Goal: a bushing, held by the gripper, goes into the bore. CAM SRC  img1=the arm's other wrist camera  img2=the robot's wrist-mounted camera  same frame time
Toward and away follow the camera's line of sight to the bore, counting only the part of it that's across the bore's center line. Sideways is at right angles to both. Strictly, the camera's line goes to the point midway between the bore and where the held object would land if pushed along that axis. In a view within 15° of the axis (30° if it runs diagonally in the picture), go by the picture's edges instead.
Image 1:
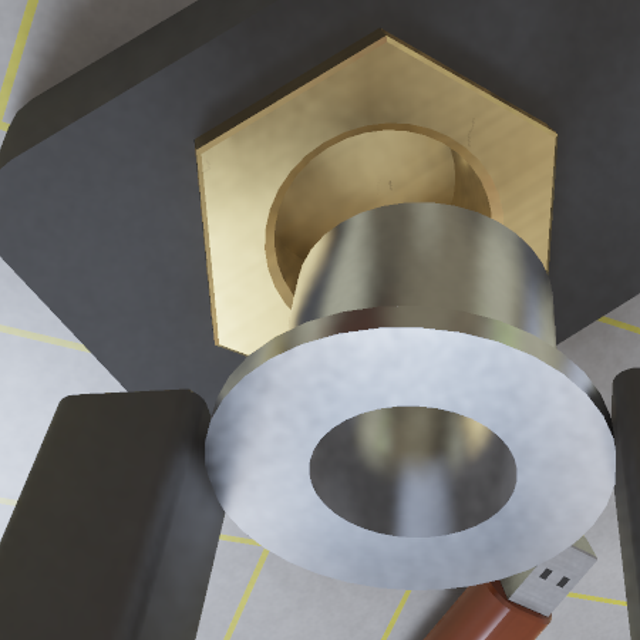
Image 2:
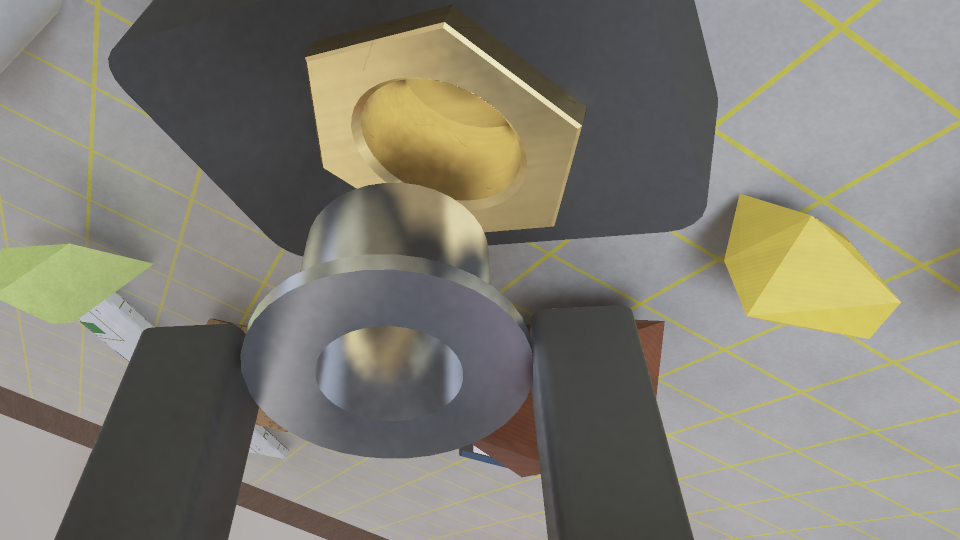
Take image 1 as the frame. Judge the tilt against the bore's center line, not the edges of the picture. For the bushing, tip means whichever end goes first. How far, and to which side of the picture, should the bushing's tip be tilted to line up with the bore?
20.2° to the left
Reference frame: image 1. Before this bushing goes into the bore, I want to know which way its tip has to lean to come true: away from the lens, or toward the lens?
Away from the lens
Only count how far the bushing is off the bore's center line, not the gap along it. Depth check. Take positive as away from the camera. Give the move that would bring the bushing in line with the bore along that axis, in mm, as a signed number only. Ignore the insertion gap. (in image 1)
+1.0
